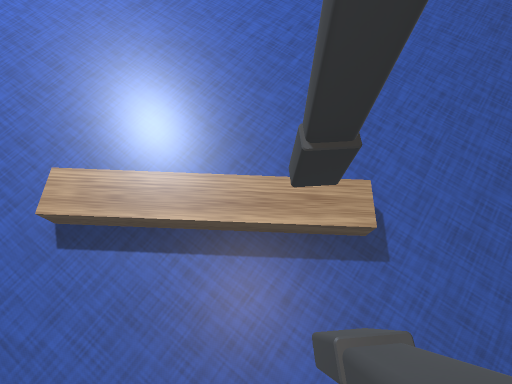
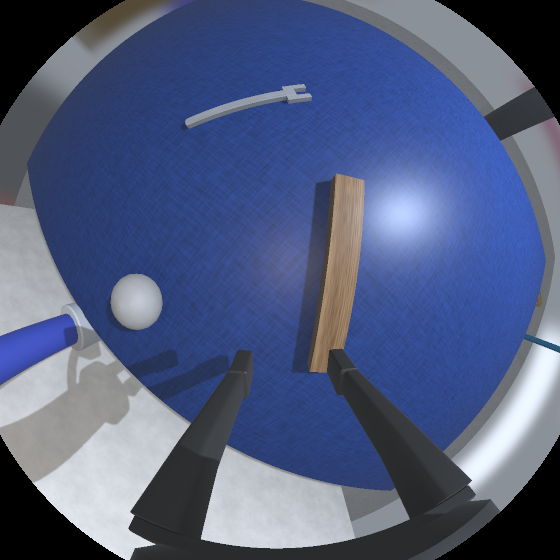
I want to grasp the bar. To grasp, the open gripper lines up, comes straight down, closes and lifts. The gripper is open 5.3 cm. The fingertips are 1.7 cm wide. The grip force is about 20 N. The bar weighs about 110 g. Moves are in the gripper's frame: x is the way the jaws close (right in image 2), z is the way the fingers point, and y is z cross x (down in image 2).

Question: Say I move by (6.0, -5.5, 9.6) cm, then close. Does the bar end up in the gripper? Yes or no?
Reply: Yes

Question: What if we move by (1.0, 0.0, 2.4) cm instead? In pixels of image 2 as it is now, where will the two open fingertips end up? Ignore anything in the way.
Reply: (268, 348) and (332, 347)

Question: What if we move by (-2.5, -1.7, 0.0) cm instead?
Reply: (215, 338) and (293, 340)

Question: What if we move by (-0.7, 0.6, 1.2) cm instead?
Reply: (246, 362) and (314, 361)

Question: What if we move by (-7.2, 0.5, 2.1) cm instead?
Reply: (175, 349) and (232, 354)

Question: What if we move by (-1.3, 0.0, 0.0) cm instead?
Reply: (234, 361) and (309, 362)

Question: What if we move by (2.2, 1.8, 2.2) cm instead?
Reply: (282, 368) and (343, 365)

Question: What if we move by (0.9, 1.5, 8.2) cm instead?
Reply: (269, 338) and (317, 337)
